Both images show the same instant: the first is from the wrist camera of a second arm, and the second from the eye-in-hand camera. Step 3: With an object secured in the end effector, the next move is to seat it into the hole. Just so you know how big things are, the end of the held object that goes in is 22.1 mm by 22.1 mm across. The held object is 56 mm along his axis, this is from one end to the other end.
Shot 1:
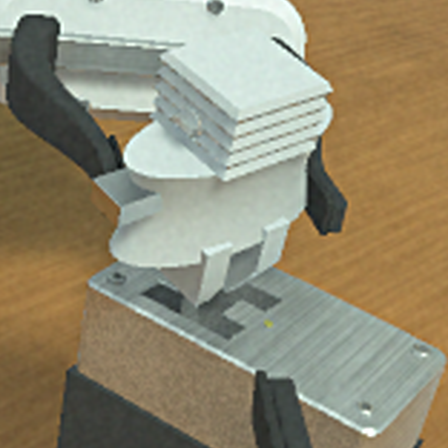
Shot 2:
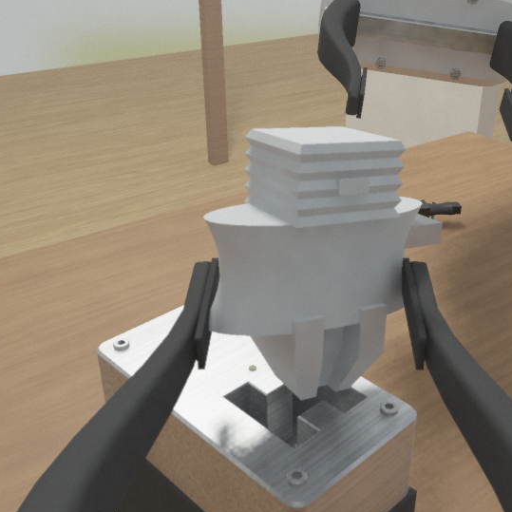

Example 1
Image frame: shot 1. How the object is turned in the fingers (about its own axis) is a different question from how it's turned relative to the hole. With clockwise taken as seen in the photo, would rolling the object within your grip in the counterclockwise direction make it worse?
Yes
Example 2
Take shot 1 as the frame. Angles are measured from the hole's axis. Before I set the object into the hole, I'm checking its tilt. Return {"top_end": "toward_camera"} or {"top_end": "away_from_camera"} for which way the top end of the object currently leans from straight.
{"top_end": "toward_camera"}
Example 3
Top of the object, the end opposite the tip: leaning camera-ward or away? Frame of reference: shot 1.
Camera-ward
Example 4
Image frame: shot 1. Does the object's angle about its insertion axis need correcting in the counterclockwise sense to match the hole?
Yes.
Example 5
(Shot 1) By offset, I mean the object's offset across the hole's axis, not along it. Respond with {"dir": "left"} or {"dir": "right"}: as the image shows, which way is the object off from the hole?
{"dir": "left"}
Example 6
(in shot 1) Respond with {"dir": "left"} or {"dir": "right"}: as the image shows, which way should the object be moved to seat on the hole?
{"dir": "right"}
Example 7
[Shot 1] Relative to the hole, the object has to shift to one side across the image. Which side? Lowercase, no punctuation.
right
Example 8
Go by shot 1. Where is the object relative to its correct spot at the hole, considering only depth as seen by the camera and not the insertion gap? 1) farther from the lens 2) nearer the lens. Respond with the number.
2
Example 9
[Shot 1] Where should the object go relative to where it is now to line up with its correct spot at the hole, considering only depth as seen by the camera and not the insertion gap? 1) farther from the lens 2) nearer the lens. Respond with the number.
1
